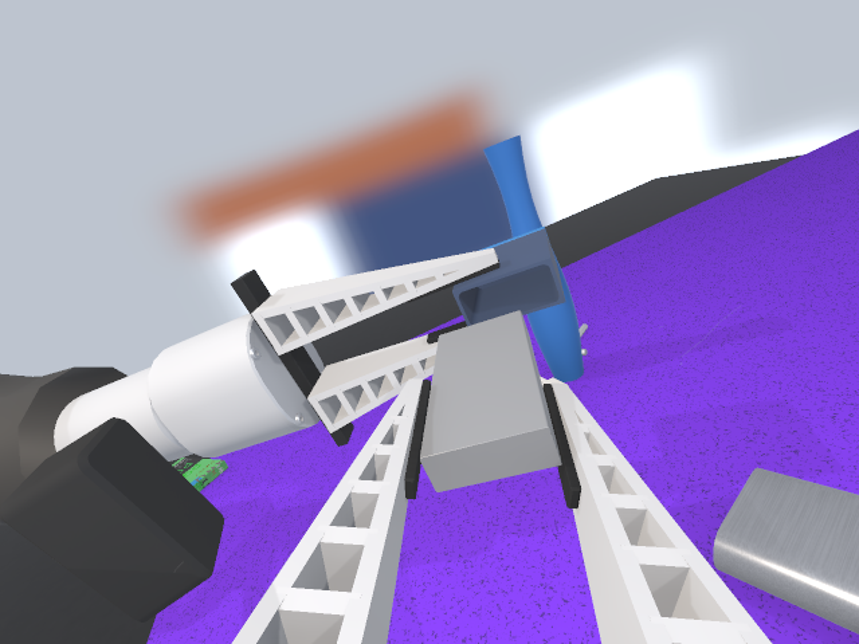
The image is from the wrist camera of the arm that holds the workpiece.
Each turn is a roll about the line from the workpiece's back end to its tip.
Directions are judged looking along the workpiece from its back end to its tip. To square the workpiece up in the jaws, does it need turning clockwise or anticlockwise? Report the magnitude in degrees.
21° clockwise
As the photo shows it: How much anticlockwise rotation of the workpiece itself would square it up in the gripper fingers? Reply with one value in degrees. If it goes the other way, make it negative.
-21
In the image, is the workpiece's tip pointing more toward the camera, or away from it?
away
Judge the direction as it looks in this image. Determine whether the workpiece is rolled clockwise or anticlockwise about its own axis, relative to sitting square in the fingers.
anticlockwise
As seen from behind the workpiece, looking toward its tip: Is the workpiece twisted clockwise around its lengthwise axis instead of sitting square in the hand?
no
